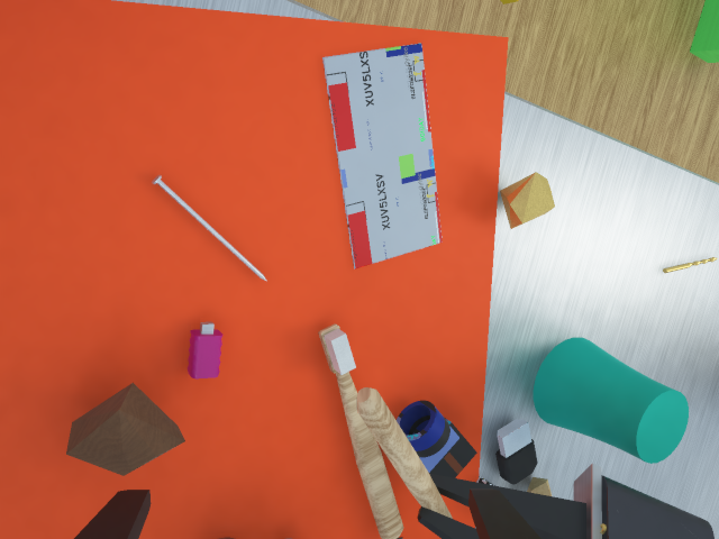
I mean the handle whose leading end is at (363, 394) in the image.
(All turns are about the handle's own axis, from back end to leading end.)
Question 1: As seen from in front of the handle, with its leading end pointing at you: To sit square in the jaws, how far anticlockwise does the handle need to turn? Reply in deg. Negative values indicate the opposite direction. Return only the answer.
-18.5
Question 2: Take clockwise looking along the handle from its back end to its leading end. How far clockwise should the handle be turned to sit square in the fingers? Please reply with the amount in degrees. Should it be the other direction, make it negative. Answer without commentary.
-18.5
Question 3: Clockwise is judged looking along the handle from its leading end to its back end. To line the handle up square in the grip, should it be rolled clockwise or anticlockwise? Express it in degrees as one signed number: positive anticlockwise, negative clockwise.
-18.5
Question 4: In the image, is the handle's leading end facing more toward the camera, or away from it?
Toward
